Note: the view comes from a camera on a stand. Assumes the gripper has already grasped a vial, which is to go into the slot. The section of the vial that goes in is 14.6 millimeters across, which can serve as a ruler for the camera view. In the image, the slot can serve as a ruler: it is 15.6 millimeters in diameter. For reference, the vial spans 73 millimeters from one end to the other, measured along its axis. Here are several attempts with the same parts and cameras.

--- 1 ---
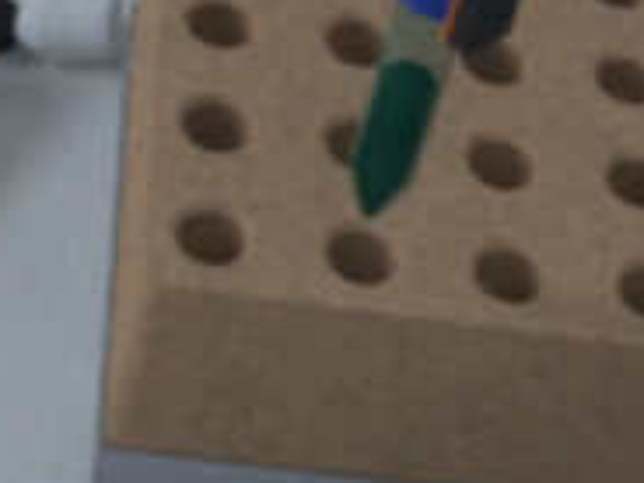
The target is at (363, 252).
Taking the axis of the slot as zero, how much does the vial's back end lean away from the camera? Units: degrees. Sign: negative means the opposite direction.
0
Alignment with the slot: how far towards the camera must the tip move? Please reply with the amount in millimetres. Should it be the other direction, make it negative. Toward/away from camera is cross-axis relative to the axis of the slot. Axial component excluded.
-4.2
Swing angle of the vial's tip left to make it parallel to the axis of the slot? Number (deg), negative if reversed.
0
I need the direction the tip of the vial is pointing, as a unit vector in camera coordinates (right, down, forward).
[-0.21, 0.78, 0.59]

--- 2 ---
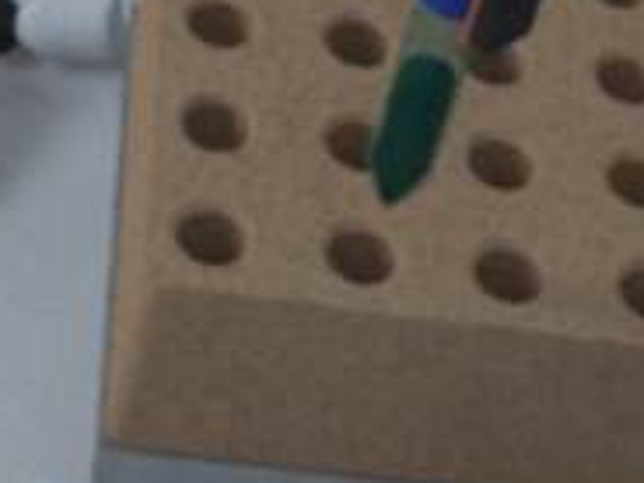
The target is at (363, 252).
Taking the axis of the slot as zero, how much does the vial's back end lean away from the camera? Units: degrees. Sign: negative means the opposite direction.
-3
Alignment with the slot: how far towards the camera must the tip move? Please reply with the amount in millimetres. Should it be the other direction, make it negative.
1.1
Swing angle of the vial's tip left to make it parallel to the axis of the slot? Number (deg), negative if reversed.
-1
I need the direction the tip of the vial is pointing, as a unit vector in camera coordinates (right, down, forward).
[-0.21, 0.75, 0.62]

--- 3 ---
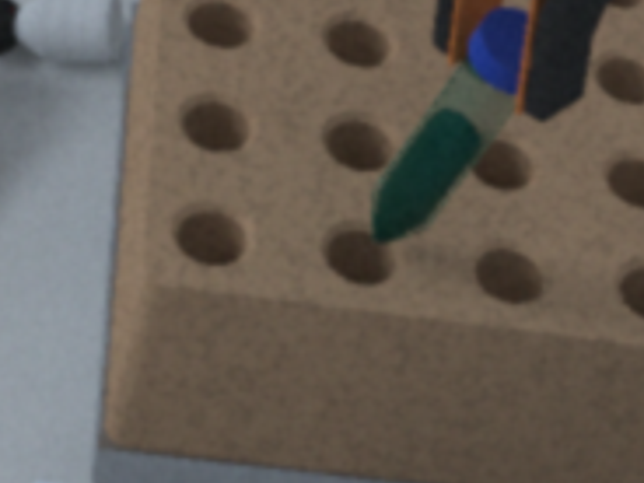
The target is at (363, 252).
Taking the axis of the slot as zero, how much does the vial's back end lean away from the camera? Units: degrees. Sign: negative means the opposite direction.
-3
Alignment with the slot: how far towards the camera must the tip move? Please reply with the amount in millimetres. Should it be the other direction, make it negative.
2.7
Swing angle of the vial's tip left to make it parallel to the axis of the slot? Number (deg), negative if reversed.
-12
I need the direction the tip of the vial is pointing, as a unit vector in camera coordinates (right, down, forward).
[-0.40, 0.67, 0.63]

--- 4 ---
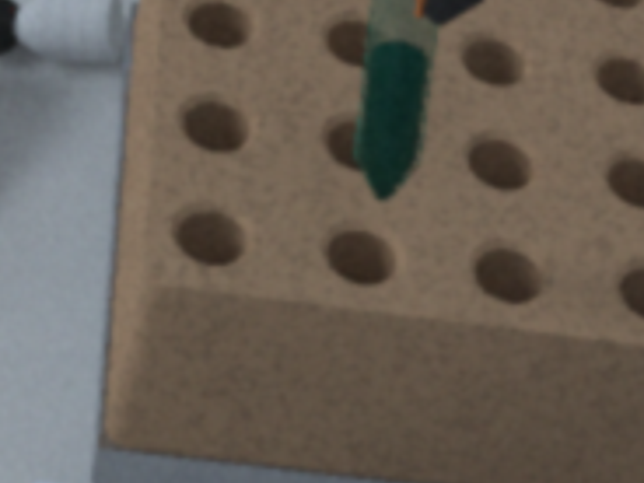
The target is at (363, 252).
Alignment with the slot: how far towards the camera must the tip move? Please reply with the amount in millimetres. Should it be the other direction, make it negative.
3.4
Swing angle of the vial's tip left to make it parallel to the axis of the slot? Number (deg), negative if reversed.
7
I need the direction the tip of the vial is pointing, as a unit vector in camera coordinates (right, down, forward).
[-0.09, 0.81, 0.58]

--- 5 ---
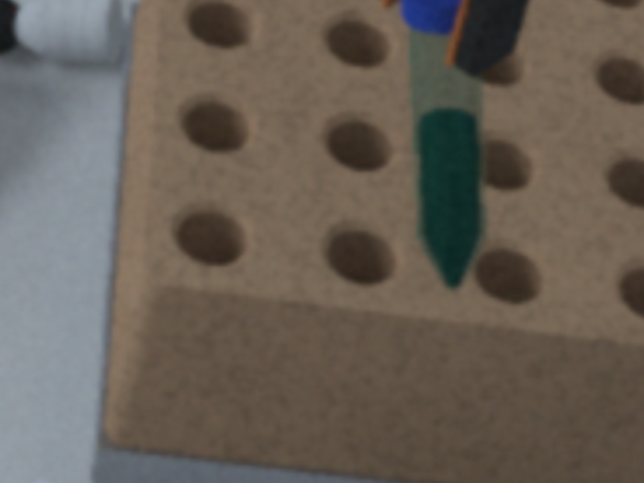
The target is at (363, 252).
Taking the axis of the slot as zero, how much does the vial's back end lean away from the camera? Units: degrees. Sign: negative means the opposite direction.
10
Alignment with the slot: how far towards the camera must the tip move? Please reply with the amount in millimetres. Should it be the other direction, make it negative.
-12.0
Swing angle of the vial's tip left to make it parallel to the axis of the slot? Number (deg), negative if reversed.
17
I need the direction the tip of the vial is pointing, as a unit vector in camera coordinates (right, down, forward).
[0.04, 0.92, 0.40]

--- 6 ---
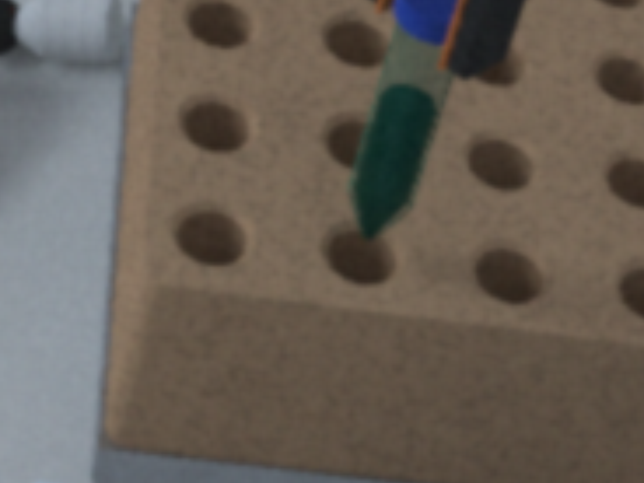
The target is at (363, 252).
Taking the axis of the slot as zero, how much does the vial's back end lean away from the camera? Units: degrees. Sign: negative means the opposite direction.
0
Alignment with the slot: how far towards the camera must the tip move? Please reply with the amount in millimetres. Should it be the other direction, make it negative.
0.0
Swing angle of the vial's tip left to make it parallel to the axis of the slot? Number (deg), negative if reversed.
0
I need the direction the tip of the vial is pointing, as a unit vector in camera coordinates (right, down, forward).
[-0.21, 0.78, 0.58]

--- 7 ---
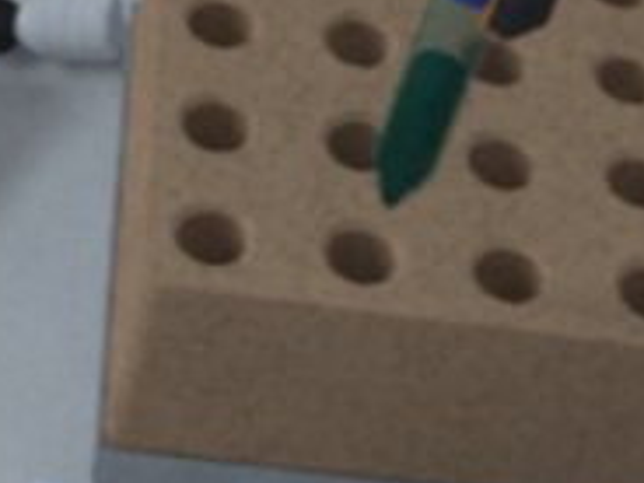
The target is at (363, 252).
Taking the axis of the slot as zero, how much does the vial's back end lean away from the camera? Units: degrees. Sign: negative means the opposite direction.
2
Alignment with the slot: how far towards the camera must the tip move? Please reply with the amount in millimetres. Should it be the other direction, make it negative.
-0.9
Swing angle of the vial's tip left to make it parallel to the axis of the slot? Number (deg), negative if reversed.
-3
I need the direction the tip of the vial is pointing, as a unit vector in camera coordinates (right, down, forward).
[-0.27, 0.78, 0.56]

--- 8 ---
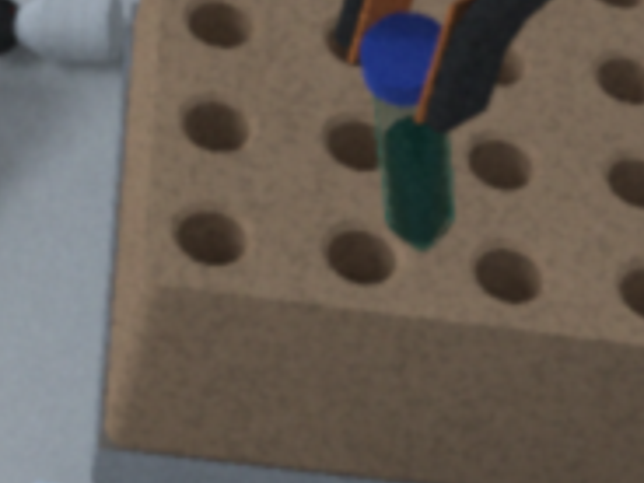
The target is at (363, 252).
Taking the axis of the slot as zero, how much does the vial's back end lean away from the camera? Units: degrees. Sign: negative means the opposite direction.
-15
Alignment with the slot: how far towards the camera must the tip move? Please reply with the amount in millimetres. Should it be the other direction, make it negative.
-13.4
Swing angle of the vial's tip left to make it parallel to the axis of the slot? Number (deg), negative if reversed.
12
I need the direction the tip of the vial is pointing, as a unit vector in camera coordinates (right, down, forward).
[0.05, 0.66, 0.75]
